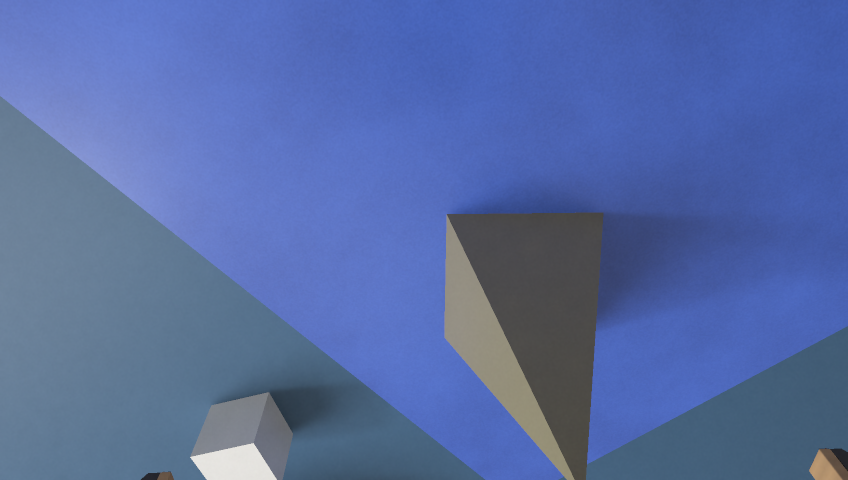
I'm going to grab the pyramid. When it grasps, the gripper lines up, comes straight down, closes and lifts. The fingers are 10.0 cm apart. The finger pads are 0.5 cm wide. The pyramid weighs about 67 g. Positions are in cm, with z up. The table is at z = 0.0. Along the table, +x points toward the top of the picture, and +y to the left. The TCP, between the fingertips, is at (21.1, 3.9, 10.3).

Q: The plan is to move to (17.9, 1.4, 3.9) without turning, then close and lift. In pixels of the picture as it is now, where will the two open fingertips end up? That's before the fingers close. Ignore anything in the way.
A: (371, 354) and (720, 342)

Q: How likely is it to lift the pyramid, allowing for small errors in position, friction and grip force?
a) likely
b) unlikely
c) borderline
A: a
